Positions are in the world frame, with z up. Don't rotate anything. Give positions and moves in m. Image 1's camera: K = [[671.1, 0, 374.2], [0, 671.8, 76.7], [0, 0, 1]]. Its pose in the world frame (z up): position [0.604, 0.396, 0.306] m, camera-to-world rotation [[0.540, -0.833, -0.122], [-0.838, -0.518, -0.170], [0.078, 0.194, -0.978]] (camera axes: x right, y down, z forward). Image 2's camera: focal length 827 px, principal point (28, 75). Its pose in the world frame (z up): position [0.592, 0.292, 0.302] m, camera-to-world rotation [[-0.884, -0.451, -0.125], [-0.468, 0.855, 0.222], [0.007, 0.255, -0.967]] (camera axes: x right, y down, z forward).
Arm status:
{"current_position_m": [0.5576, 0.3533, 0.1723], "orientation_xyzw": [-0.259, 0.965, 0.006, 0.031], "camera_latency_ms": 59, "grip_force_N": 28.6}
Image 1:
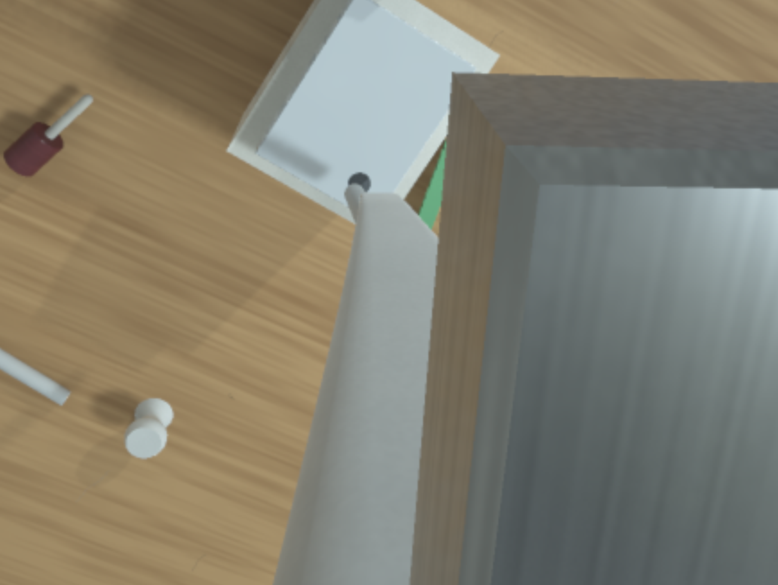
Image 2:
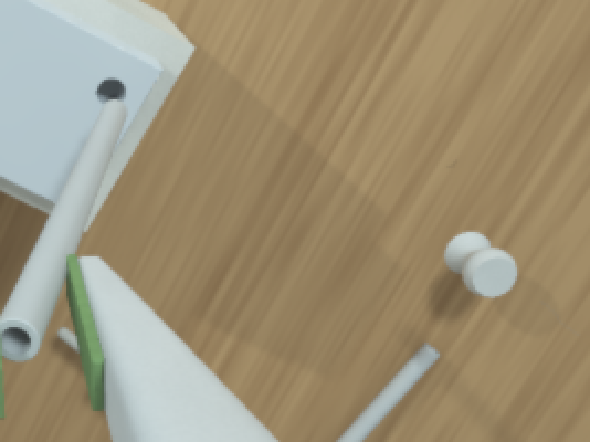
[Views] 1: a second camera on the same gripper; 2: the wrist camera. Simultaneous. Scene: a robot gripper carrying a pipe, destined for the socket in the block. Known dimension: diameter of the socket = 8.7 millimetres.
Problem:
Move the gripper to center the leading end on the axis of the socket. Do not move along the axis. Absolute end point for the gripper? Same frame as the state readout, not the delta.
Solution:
[0.5586, 0.3511, 0.1723]
